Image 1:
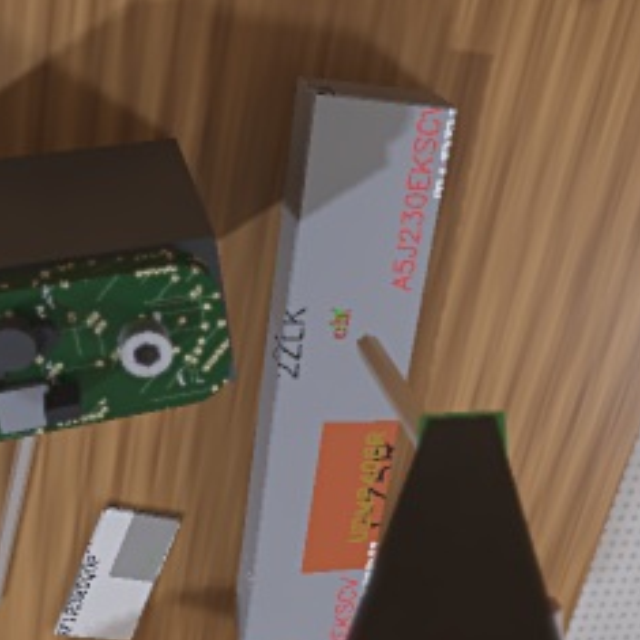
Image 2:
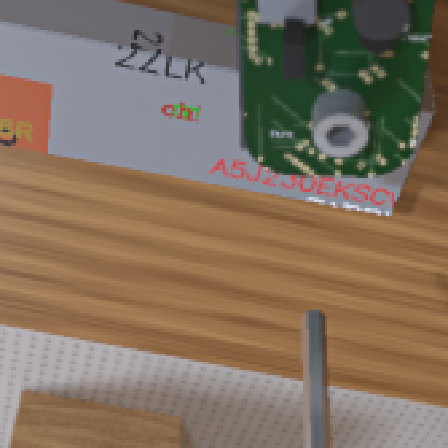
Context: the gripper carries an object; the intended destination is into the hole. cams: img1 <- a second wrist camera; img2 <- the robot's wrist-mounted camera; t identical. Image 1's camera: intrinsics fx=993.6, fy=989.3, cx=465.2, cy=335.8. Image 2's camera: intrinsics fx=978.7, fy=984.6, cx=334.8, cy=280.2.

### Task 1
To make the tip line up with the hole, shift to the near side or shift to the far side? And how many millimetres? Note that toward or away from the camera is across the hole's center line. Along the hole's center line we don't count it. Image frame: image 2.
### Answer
36 mm to the near side

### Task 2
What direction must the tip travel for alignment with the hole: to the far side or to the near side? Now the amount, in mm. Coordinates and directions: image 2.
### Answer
36 mm to the near side

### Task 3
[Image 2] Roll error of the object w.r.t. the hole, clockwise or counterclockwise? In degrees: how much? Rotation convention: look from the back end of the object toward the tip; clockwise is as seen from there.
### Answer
2.3 degrees counterclockwise

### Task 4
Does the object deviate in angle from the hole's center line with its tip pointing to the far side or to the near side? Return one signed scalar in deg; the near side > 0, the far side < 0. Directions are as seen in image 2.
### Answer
0.1

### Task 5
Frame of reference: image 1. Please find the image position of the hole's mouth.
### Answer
(147, 354)

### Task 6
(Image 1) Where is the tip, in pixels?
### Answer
(366, 344)

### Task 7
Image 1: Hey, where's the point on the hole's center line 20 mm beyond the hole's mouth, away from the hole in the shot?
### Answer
(158, 414)

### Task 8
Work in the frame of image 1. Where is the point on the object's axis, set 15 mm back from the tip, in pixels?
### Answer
(391, 382)

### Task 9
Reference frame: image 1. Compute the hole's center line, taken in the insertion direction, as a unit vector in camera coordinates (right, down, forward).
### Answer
[-0.35, -0.43, 0.83]

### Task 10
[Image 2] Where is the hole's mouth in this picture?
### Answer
(340, 136)

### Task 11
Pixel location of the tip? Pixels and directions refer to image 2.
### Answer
(313, 315)

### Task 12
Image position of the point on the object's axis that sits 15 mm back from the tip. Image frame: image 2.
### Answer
(315, 386)

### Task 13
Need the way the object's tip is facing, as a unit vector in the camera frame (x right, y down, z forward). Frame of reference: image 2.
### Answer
[-0.04, -0.75, 0.66]

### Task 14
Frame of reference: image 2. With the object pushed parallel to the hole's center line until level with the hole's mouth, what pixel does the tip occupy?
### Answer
(313, 294)

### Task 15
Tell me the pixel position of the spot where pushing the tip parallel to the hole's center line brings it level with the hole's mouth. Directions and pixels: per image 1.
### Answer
(359, 332)
